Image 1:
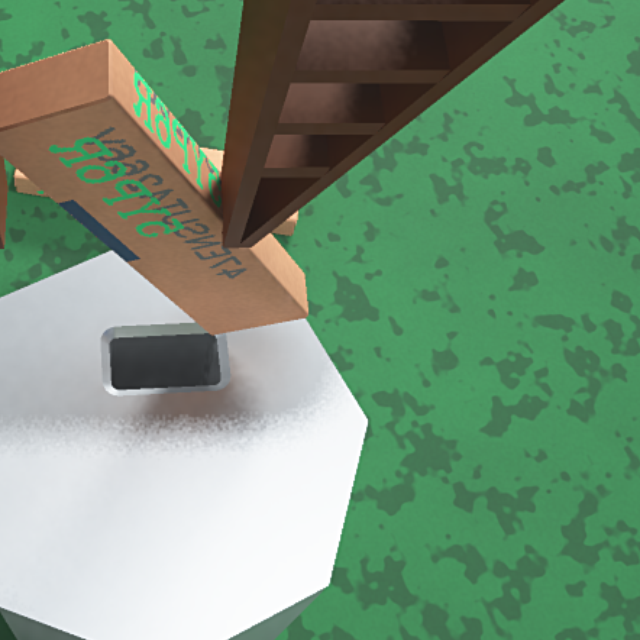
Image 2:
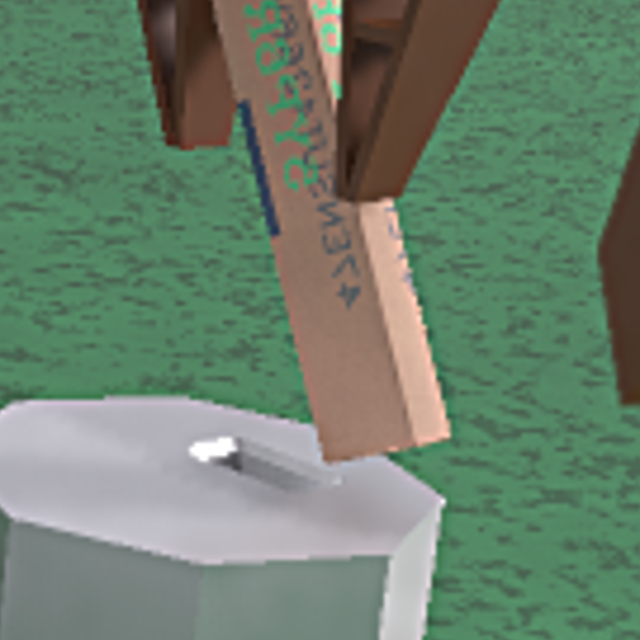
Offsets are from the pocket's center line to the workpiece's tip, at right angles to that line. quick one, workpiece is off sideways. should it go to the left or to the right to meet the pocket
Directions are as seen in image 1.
to the left
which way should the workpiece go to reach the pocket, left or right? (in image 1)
left
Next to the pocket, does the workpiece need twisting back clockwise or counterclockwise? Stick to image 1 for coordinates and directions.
counterclockwise
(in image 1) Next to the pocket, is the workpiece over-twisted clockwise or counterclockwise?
clockwise
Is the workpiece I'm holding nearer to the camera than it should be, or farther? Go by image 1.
It's farther than it should be.
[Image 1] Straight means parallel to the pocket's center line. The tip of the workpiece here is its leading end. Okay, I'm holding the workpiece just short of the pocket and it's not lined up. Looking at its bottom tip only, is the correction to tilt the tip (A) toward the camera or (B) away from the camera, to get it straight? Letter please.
A
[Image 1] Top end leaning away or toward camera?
toward
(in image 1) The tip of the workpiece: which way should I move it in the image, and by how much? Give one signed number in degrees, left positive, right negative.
25°
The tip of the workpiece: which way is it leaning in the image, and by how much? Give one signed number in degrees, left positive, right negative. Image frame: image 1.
-25°
